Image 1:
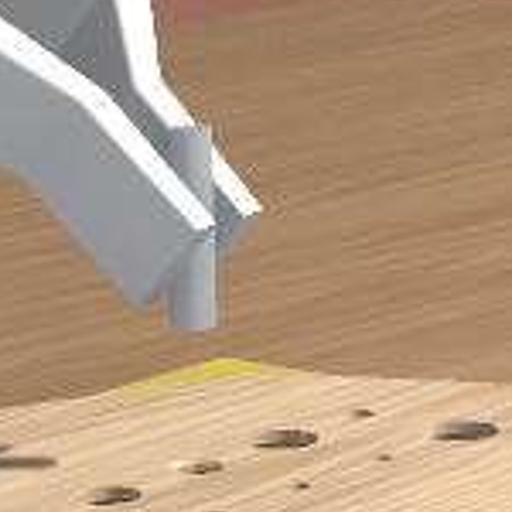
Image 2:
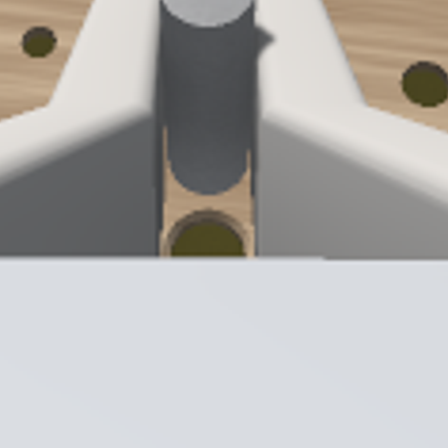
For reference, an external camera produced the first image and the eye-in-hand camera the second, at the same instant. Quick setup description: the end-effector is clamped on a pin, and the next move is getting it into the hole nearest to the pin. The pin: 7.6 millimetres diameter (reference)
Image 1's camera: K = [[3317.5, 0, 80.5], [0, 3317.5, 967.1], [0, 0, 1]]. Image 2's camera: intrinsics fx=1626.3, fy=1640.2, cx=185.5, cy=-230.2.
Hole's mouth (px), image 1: (196, 466)
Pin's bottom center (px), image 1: (193, 325)
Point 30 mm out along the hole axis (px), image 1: (191, 287)
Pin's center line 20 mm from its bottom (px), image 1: (190, 203)
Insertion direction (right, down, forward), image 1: [0.04, 0.92, 0.39]
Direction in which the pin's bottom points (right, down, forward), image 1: [0.04, 0.92, 0.39]
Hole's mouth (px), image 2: (208, 252)
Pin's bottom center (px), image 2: (208, 156)
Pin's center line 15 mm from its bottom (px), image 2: (208, 82)
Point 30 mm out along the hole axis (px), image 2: (207, 128)
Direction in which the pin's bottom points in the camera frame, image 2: [0.01, 0.60, 0.80]
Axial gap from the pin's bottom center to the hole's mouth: 24 mm
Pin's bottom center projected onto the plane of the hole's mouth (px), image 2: (208, 251)
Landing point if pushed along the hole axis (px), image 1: (196, 467)
